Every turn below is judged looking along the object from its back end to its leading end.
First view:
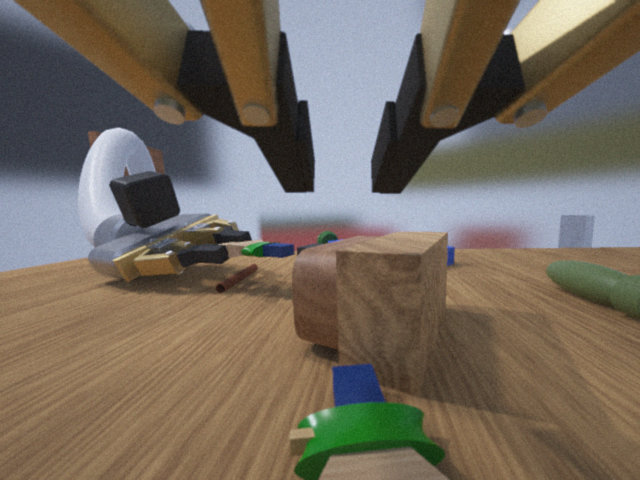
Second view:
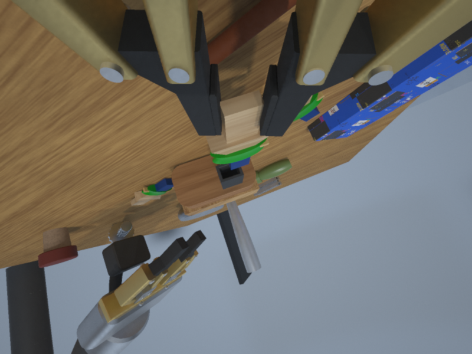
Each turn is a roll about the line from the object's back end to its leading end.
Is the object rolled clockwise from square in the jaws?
no
